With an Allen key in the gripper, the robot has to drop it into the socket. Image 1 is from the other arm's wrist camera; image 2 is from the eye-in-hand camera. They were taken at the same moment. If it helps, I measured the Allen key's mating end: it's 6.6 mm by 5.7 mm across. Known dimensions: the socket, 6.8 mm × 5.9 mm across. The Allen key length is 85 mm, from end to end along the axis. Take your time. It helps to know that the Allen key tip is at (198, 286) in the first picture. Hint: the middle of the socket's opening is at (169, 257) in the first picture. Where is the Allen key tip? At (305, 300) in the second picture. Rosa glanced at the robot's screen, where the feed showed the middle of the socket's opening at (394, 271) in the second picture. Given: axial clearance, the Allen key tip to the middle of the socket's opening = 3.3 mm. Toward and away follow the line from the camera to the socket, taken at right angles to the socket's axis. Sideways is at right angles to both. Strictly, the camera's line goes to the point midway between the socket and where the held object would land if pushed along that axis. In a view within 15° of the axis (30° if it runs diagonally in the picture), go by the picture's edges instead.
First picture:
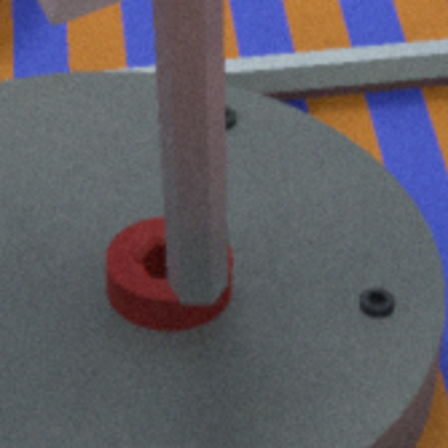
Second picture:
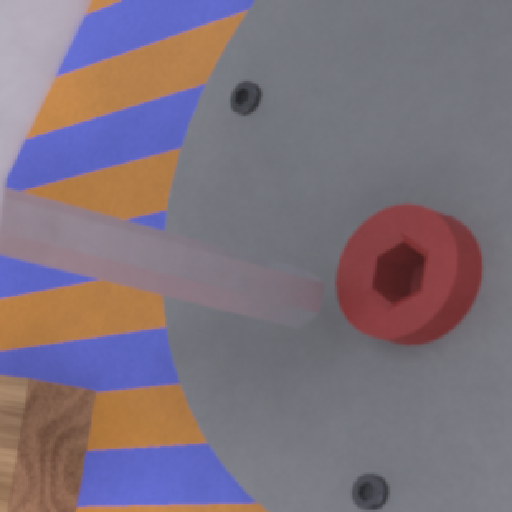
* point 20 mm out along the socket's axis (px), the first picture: (169, 116)
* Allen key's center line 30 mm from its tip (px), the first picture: (191, 91)
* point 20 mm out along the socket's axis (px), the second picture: (278, 235)
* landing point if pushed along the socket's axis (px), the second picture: (323, 304)
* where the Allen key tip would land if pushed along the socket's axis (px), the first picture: (197, 307)
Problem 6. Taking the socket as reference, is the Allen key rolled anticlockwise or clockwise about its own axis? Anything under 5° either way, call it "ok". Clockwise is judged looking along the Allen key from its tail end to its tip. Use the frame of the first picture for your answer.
ok
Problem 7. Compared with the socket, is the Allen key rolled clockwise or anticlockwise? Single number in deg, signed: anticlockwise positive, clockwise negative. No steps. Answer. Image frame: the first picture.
2
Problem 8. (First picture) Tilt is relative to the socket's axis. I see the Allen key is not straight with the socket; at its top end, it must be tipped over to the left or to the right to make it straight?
It must be tipped to the right.
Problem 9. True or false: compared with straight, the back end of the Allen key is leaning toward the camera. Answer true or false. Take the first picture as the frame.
true
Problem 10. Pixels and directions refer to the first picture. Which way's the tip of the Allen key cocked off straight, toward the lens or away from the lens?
Away
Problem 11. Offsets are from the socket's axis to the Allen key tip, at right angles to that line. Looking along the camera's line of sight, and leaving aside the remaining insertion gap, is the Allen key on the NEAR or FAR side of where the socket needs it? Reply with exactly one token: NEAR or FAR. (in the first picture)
NEAR
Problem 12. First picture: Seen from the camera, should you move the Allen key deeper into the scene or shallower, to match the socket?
Deeper
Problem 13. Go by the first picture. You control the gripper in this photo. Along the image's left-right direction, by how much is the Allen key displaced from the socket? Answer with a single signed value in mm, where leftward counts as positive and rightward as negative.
-3.3 mm
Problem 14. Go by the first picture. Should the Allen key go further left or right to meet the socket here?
left
